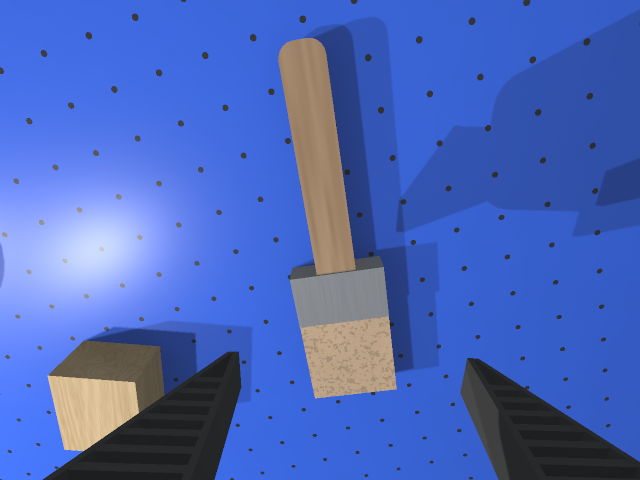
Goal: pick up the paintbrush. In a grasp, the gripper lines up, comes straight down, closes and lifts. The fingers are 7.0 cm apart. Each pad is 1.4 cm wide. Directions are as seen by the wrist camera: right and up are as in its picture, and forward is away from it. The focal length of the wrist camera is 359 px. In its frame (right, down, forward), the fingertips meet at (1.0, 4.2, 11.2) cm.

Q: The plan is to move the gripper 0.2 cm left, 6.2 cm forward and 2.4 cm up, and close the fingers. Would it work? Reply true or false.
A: true

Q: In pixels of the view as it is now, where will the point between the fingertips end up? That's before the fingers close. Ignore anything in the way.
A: (335, 276)
